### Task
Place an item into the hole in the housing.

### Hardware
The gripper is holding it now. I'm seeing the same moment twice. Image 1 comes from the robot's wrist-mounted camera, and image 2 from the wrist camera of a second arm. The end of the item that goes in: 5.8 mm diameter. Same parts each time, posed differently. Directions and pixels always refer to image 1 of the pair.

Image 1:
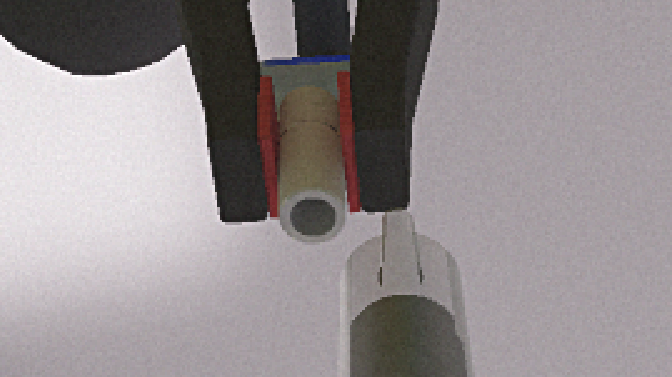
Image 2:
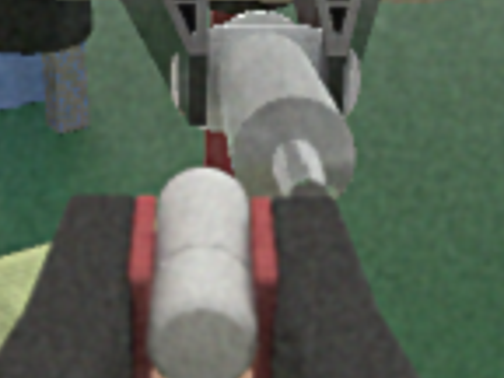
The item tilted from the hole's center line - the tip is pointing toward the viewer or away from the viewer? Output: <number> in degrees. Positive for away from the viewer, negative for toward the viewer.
10

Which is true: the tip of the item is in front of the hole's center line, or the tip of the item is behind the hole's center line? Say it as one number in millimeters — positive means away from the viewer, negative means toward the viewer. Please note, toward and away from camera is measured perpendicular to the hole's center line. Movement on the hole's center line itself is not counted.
-1
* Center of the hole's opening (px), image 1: (313, 217)

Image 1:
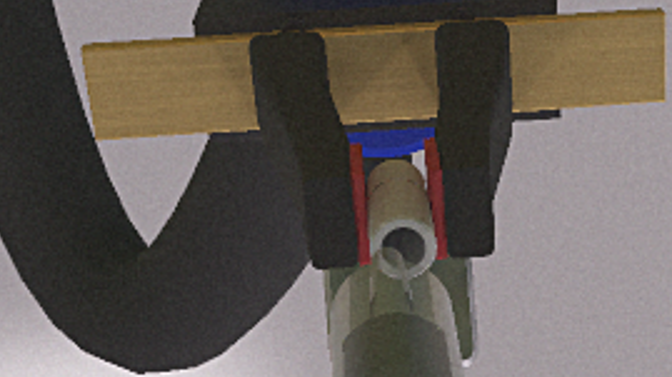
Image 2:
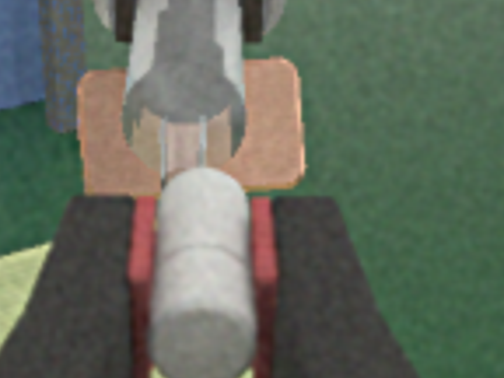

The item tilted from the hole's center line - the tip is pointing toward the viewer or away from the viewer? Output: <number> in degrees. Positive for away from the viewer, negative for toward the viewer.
0
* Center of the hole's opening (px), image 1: (403, 248)
